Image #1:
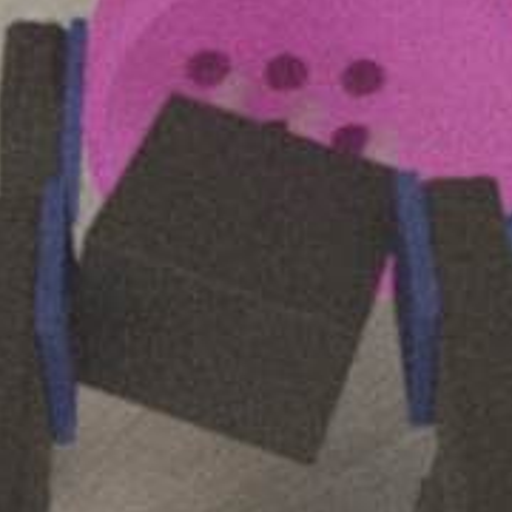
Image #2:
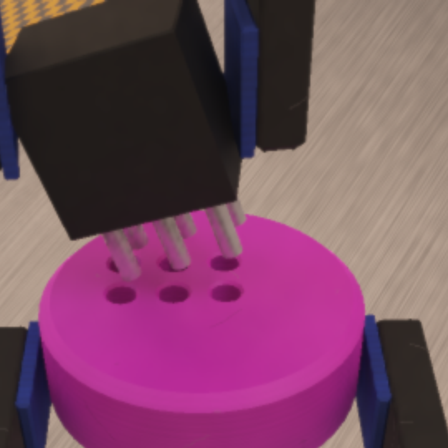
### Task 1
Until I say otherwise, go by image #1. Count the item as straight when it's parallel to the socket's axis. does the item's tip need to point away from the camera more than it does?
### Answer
no
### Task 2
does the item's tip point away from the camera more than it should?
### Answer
yes
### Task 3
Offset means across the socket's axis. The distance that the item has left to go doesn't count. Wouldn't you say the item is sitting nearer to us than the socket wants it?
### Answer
No
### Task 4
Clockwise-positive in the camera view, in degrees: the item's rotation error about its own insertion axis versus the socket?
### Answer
6.4°
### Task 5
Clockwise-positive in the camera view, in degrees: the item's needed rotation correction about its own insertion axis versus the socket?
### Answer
-6.4°
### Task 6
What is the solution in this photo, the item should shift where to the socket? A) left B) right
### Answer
A
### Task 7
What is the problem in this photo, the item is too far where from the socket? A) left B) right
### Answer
B
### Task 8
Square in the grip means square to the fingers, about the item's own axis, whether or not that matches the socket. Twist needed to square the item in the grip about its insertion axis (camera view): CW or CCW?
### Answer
CCW
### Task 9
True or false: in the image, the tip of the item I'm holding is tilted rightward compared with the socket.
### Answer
True
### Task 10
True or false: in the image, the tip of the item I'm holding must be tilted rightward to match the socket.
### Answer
False
